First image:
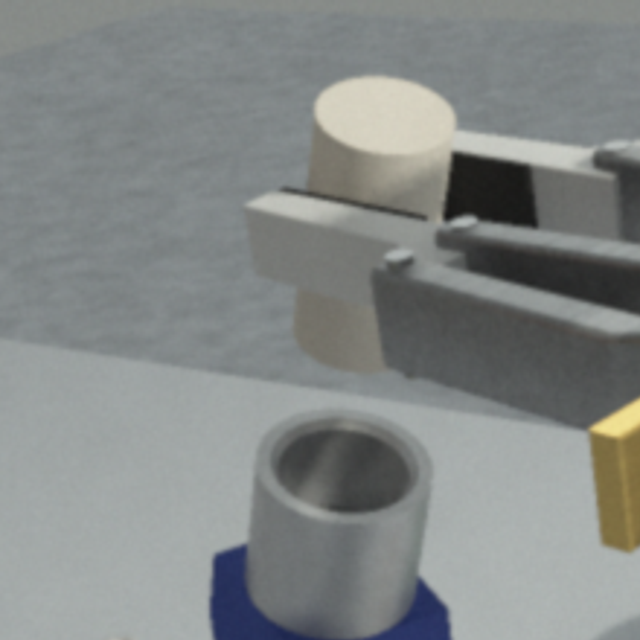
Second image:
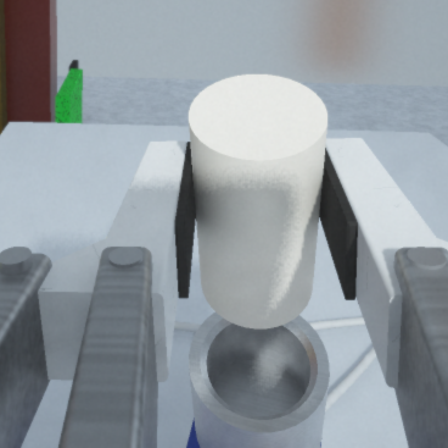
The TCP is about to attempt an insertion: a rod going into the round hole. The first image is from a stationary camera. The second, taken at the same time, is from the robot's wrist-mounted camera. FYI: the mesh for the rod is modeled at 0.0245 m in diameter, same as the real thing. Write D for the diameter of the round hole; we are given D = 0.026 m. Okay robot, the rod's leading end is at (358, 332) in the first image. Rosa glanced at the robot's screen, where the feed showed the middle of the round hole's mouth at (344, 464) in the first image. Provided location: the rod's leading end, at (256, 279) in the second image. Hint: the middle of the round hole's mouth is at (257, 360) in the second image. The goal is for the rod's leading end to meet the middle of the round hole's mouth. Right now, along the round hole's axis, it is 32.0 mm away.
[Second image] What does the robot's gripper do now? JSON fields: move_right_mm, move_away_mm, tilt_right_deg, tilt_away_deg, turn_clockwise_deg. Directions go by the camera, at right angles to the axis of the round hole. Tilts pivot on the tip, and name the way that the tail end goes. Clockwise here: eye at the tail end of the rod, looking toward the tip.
{"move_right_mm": 0.6, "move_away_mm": -0.1, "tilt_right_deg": 0, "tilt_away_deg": 0, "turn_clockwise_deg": 0}

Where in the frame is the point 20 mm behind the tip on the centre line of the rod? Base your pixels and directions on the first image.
(369, 243)

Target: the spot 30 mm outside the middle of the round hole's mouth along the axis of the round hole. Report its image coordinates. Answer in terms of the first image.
(359, 340)

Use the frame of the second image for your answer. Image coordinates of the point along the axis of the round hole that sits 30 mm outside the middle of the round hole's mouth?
(258, 285)

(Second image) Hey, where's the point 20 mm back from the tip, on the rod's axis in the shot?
(256, 216)

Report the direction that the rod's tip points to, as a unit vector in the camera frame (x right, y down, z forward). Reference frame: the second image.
[0.08, 0.81, 0.57]

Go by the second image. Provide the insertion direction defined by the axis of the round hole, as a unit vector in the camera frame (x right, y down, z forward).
[0.08, 0.81, 0.57]

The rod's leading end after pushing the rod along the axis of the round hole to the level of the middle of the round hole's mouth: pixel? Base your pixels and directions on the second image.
(255, 359)

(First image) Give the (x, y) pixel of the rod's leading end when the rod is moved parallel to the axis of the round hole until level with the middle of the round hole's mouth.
(342, 465)
